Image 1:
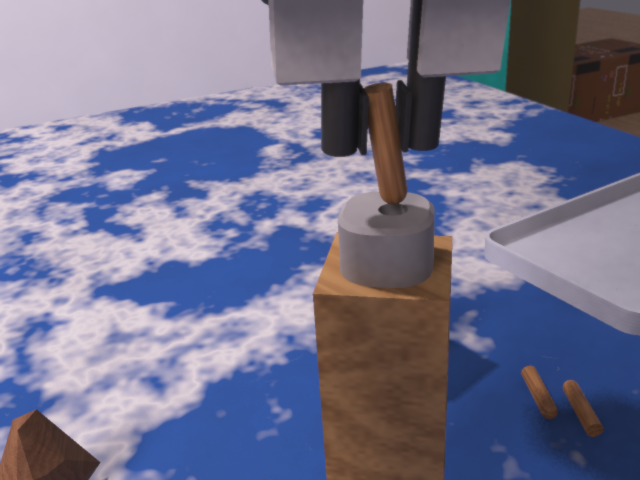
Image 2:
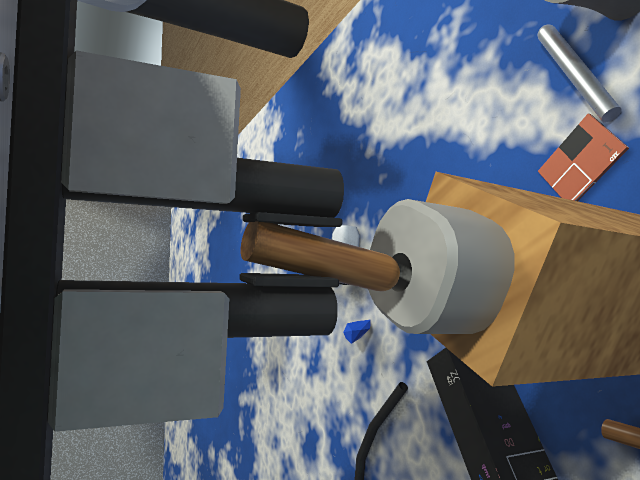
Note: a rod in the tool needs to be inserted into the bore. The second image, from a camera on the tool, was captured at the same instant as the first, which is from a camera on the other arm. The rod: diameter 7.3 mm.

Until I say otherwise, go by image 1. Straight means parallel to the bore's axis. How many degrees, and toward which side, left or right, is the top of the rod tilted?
8 degrees, left
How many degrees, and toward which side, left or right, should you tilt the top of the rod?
8 degrees, right
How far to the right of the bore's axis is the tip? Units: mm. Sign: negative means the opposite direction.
0.6
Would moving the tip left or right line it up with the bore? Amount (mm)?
left, 0.6 mm
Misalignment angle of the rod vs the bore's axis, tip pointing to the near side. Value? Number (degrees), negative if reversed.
-4
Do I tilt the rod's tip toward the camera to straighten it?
Yes.
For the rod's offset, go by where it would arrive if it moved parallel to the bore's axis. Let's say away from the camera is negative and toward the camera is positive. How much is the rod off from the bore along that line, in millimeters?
-0.9 mm
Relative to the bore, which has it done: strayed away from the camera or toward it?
away
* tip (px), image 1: (395, 202)
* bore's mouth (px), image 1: (393, 209)
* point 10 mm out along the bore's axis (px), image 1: (392, 173)
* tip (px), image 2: (395, 276)
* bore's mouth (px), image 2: (399, 272)
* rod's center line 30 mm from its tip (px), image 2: (254, 240)
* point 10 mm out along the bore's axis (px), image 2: (357, 269)
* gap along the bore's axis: 1.5 mm
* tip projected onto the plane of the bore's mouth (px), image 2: (401, 276)
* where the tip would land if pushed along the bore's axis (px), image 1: (395, 207)
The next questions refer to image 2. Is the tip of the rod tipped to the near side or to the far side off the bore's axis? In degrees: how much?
near side, 1°
